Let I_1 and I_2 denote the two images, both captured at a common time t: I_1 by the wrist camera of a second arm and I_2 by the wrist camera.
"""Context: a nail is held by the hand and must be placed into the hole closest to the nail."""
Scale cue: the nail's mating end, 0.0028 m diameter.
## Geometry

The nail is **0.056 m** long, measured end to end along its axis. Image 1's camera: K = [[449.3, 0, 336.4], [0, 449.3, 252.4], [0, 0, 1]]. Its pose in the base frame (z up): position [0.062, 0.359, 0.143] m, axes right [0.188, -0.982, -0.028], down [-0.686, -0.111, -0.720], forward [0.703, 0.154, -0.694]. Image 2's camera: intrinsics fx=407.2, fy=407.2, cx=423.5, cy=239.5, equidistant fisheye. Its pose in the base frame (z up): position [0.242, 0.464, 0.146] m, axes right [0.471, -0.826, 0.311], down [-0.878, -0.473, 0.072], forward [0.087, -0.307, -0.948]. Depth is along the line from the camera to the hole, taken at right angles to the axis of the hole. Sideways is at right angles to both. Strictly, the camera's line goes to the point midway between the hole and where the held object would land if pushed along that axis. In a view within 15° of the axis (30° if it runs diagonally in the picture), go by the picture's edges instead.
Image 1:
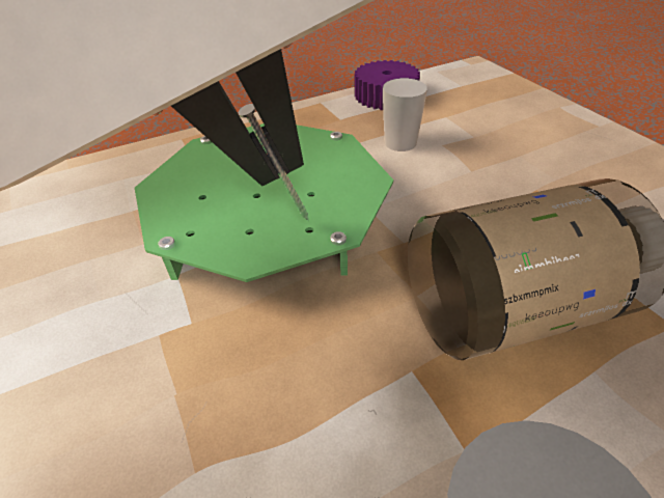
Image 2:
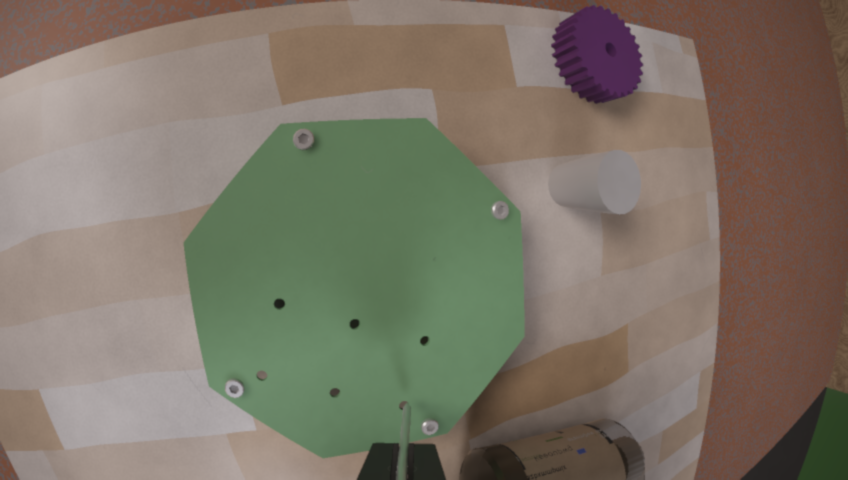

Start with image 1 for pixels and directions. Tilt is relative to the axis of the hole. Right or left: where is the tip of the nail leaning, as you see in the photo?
right
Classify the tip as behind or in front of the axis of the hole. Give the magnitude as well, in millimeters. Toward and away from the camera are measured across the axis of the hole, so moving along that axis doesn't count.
behind, 2.5 mm
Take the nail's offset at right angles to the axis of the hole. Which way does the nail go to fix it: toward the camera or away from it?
Toward the camera, 2.5 mm.
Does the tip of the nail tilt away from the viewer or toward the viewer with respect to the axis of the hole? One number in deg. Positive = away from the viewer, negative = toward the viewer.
5
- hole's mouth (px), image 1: (309, 230)
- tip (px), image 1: (308, 221)
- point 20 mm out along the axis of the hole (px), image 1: (305, 191)
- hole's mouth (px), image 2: (403, 405)
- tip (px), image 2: (407, 402)
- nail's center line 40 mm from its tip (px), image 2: (402, 471)
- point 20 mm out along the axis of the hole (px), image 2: (421, 433)
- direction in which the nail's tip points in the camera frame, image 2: [0.00, -0.08, 1.00]
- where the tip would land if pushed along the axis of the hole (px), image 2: (405, 399)
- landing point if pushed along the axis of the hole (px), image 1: (309, 226)
